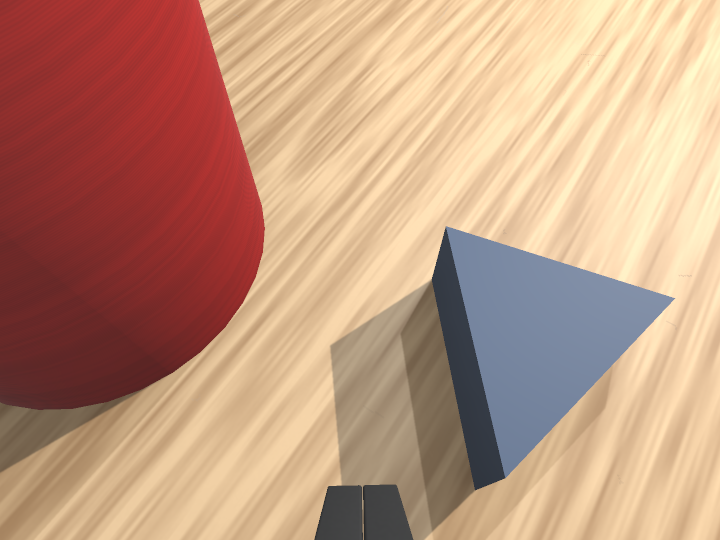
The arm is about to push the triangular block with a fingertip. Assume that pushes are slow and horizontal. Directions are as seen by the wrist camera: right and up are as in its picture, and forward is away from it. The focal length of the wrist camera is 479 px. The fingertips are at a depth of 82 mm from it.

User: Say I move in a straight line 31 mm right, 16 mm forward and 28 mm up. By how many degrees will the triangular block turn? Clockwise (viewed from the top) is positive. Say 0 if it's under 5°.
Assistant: -29

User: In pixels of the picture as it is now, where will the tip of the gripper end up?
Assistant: (518, 353)
